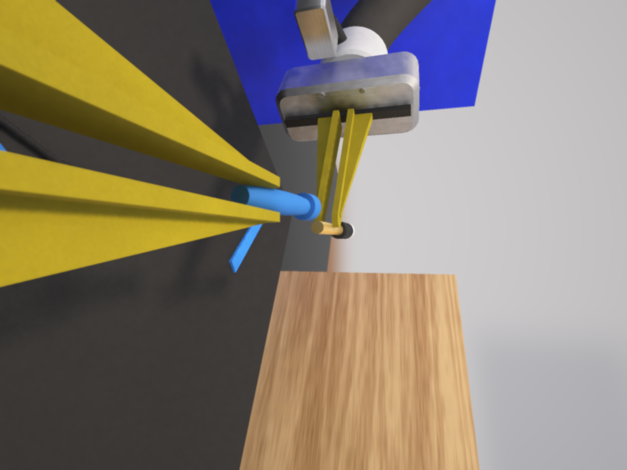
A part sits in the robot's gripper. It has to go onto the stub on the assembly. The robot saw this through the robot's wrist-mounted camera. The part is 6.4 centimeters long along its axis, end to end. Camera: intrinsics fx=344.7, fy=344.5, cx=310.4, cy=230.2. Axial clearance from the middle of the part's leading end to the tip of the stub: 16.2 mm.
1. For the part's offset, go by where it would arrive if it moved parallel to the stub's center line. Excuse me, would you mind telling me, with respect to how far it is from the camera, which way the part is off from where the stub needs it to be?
Too far from the camera
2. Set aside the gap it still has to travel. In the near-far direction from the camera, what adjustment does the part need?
Move it nearer the camera.
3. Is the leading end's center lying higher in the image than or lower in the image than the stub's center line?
higher
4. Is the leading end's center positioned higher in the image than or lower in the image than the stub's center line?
higher
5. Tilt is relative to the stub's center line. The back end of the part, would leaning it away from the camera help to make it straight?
No
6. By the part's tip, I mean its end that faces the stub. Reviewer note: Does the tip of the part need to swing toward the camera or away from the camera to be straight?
The tip needs to swing 8° away from the camera.
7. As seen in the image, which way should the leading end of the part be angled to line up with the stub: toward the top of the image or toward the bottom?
bottom
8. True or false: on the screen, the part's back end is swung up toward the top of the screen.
False
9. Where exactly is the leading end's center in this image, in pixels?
(309, 207)
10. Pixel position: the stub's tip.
(317, 227)
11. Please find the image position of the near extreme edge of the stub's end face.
(323, 228)
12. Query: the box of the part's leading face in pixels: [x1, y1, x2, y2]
[297, 194, 321, 220]
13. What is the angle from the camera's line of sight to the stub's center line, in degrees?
15°
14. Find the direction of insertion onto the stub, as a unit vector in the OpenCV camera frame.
[0.27, 0.02, 0.96]
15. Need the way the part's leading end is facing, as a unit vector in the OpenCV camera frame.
[0.42, 0.01, 0.91]
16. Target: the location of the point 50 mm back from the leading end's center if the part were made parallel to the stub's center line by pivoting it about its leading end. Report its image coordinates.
(275, 196)
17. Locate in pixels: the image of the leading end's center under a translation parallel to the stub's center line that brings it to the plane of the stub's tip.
(316, 209)
